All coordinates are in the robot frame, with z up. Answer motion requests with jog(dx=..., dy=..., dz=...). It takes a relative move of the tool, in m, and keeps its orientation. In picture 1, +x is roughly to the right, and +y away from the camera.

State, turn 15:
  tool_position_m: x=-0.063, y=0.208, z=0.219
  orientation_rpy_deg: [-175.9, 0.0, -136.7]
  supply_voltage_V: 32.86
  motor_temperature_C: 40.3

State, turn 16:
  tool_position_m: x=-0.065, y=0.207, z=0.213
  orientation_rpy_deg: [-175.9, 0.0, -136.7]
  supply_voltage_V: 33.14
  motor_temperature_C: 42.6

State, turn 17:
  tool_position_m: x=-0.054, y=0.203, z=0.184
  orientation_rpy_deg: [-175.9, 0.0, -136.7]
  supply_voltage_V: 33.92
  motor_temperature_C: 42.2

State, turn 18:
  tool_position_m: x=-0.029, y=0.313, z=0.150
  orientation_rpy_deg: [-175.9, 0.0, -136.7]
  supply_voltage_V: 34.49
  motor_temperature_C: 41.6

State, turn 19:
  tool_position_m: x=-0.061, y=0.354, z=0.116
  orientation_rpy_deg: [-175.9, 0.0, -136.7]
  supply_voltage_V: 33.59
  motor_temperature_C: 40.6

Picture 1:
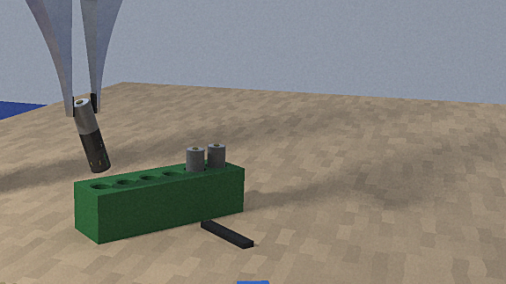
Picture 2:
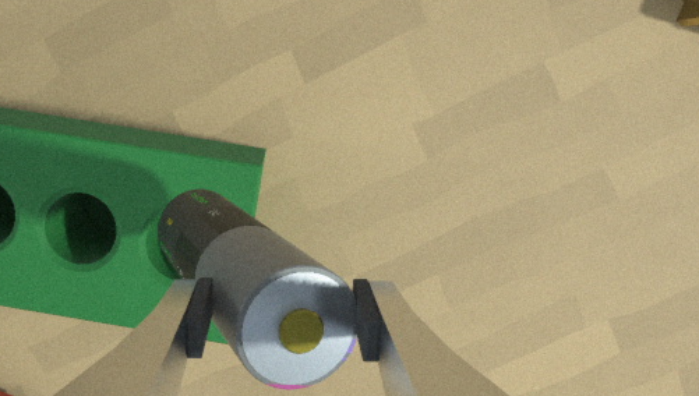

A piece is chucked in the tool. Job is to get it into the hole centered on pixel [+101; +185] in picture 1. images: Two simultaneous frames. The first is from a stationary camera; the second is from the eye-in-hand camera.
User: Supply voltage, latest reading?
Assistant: 33.59 V

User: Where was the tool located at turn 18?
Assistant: x=-0.029, y=0.313, z=0.150

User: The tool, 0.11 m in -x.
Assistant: jog(dx=-0.110, dy=0.000, dz=0.000)
